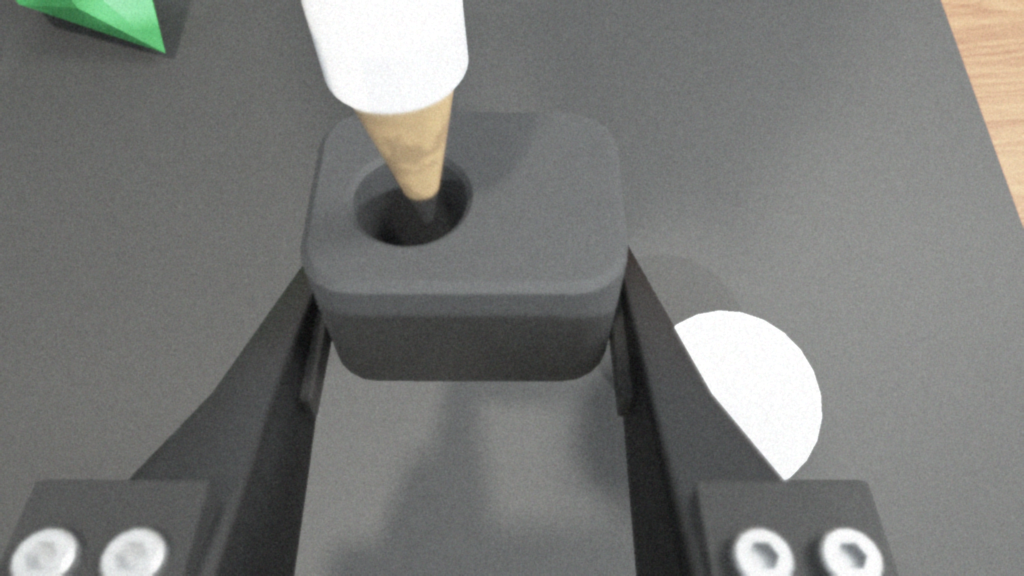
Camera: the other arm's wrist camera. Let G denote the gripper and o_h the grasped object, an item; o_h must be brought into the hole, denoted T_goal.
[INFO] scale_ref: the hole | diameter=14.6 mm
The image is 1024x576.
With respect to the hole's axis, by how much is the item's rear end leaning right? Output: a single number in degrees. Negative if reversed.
-2.3
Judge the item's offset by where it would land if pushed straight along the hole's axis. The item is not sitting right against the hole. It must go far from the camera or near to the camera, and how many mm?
Far from the camera, by 4.2 mm.
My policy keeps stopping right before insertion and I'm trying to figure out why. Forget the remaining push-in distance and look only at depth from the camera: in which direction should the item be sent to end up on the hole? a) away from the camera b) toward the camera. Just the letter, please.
a
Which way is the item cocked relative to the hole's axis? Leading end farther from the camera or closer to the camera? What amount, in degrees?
closer, 2.1 degrees
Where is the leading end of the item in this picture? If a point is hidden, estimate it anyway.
[427, 218]
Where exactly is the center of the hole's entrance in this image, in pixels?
[409, 196]
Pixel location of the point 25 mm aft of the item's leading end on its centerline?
[394, 52]
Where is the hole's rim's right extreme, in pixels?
[466, 188]
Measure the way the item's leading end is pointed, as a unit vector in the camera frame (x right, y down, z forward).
[0.04, 0.57, 0.82]
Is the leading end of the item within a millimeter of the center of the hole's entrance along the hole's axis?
yes
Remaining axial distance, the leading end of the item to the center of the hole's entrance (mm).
0.4 mm
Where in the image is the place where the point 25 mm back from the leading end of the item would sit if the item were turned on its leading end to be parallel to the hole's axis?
[405, 57]
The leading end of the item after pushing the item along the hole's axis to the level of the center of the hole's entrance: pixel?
[427, 220]
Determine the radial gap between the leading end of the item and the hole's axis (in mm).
4.6 mm
